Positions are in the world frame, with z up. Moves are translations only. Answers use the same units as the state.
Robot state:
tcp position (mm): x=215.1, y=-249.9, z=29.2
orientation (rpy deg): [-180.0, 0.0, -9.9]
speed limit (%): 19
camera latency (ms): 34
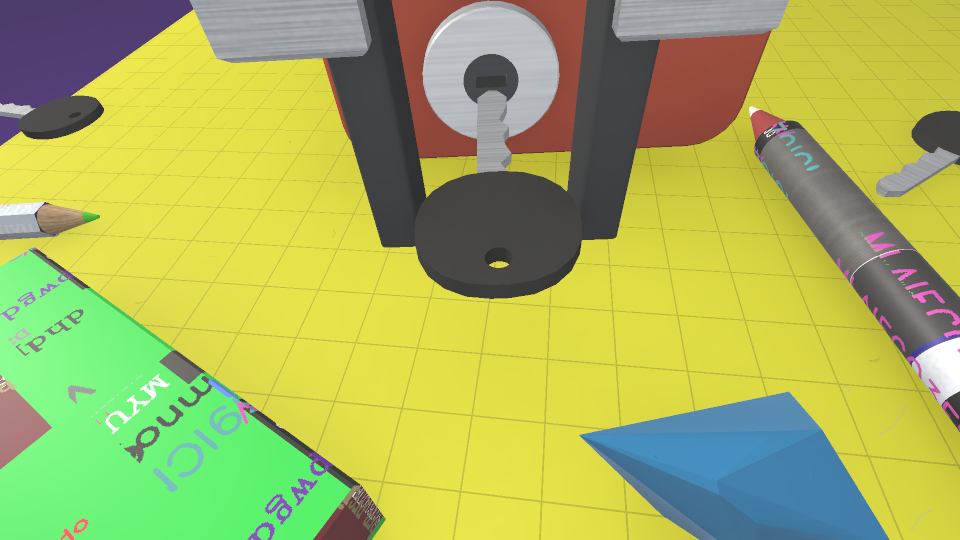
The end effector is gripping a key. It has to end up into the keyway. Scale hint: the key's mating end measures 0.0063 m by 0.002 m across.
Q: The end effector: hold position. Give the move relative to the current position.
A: x=0.0, y=0.0, z=0.0
